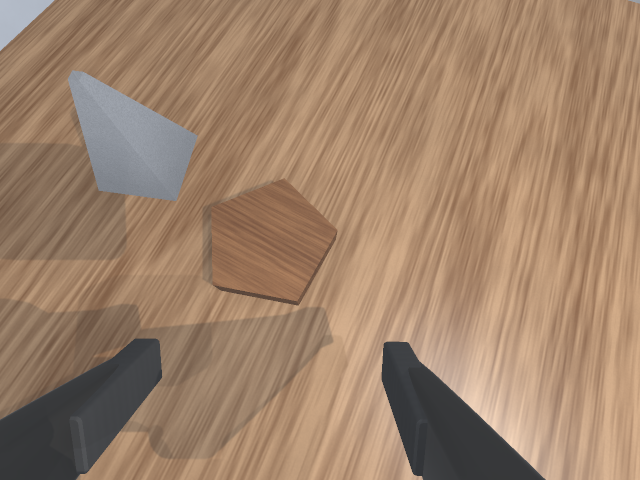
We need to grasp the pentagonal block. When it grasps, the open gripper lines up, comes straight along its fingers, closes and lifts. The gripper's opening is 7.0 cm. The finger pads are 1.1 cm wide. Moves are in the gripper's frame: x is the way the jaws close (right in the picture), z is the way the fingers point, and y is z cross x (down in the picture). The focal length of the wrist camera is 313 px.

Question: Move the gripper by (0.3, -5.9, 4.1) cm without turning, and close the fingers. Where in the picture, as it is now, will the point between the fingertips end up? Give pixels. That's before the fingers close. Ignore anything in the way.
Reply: (291, 174)

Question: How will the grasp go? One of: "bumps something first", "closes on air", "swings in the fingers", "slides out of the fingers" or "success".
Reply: closes on air

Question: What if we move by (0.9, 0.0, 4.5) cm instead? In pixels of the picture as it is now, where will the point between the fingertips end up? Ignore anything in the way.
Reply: (306, 306)

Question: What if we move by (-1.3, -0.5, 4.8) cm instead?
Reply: (258, 292)

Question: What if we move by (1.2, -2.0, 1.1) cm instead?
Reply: (312, 288)
